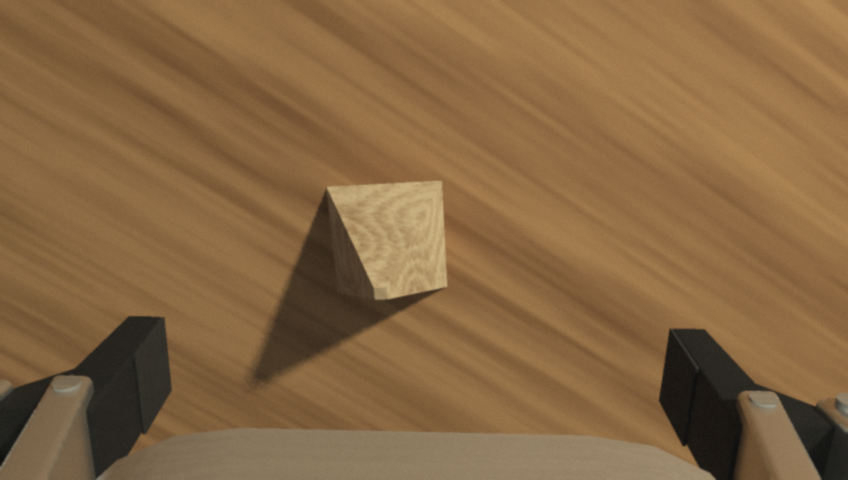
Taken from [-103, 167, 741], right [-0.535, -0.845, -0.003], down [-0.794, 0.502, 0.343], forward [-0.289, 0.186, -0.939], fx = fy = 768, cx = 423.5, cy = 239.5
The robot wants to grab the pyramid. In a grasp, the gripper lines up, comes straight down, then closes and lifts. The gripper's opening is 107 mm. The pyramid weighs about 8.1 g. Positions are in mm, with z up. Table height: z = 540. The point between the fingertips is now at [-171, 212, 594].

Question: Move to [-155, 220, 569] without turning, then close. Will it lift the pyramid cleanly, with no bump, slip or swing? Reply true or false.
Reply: true

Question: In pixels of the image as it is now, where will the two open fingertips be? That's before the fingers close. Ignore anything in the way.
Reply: [131, 272] and [573, 282]

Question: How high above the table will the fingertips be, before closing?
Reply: 29 mm
